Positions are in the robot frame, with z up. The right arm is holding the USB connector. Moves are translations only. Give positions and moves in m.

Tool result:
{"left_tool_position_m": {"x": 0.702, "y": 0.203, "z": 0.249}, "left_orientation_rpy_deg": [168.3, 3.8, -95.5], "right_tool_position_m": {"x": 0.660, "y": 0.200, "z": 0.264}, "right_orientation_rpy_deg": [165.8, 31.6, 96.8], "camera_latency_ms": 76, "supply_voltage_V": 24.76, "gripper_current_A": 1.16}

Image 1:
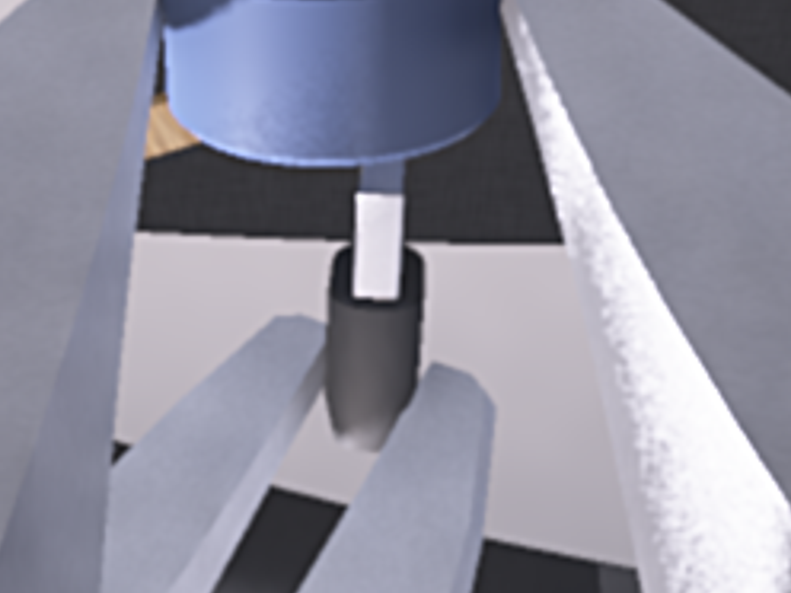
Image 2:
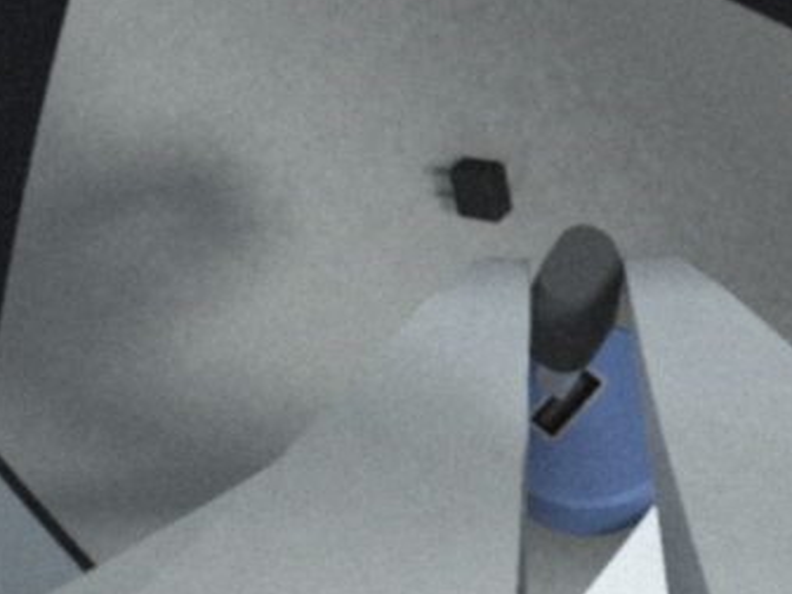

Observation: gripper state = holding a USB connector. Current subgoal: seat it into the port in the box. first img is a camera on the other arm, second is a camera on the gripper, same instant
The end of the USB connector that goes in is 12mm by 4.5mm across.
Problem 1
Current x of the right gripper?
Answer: 0.660

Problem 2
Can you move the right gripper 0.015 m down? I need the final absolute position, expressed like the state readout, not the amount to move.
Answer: {"x": 0.660, "y": 0.200, "z": 0.249}
